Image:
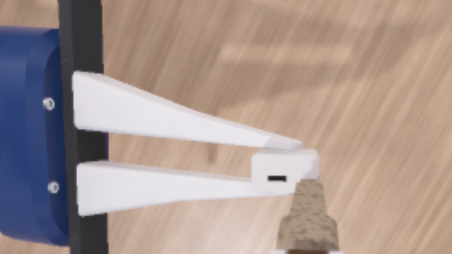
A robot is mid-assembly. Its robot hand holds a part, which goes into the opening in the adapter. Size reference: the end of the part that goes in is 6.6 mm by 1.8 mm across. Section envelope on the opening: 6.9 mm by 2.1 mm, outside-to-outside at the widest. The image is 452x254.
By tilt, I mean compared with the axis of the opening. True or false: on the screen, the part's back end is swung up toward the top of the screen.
False

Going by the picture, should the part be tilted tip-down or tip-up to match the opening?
tip-down

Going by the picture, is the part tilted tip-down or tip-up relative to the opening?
tip-up

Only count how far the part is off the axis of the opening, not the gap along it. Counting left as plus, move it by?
11.9 mm

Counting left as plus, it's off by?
-11.9 mm

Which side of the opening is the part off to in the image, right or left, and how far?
Right, 11.9 mm
